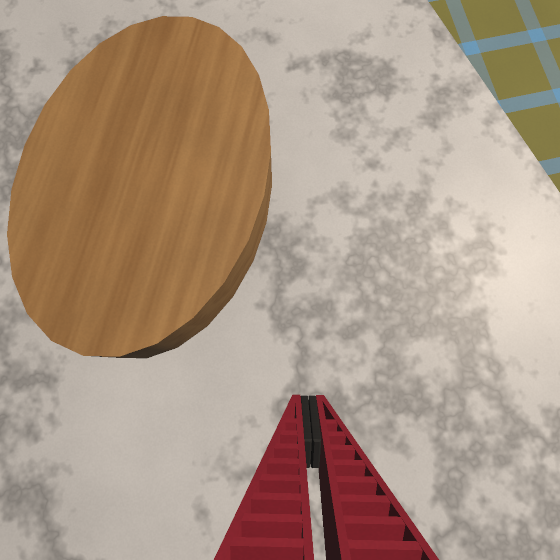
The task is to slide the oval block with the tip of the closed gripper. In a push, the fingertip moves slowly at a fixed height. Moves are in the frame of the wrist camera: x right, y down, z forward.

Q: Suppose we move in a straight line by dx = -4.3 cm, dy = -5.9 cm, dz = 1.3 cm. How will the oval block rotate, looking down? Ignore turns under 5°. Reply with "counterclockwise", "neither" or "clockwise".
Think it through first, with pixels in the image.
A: The push goes from [307, 407] to [189, 236].
In the image, it goes mostly up.
The center of mass is at [154, 186].
The push's line passes through the center of mass.
Pushing up, through the center of mass, slides it with almost no turn.
Answer: neither
